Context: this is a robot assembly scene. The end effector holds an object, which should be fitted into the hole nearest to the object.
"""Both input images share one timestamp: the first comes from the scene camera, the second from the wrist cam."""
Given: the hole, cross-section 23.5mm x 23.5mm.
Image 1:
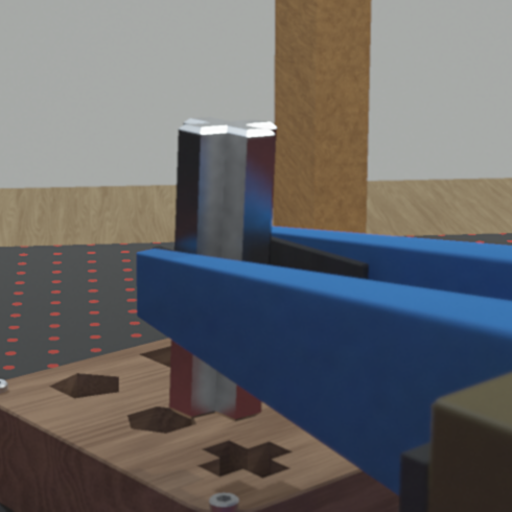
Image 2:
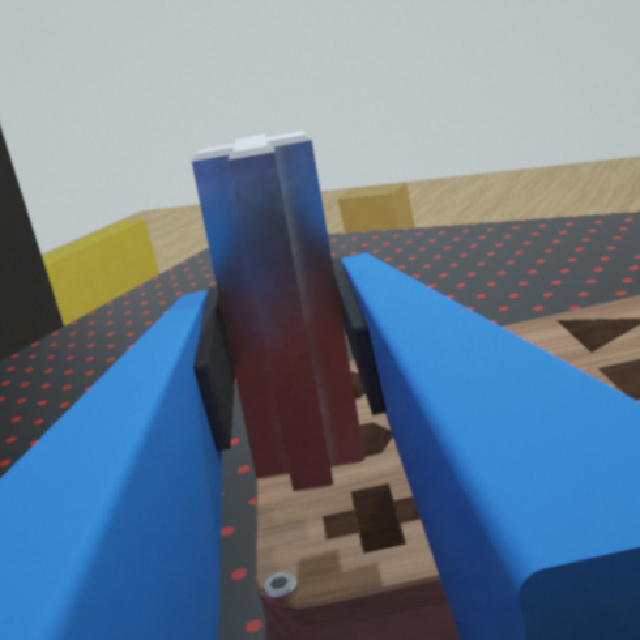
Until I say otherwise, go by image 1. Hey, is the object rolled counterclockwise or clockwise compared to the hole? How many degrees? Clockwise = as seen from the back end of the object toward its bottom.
counterclockwise, 0.6°
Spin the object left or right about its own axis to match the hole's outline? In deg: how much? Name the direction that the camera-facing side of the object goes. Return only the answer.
left, 0.6°
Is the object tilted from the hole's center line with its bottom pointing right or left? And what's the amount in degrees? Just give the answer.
left, 2.3°
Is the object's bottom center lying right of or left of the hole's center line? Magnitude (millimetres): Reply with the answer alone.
left, 6.9 mm
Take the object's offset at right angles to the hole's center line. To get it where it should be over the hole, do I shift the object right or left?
right
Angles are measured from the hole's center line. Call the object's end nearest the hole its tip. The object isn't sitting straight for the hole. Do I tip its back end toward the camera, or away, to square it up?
Toward
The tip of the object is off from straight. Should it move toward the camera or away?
away
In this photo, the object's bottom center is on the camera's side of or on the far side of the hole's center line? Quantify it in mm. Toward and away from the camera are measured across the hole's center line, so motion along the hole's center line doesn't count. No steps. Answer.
camera's side, 9.0 mm
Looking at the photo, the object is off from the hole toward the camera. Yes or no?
Yes
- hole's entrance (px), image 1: [245, 458]
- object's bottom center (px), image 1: [216, 407]
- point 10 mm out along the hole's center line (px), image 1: [245, 420]
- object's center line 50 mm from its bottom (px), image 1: [225, 200]
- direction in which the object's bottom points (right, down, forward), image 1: [-0.05, 0.98, 0.20]
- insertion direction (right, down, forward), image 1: [-0.01, 0.97, 0.24]
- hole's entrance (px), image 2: [376, 516]
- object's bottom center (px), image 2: [310, 463]
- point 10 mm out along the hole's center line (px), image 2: [367, 475]
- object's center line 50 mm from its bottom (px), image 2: [267, 233]
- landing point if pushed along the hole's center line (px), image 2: [327, 534]
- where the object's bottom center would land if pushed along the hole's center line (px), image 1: [217, 473]
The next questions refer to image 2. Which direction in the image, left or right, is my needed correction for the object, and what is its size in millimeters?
Right, 11.1 mm
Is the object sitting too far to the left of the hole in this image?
Yes
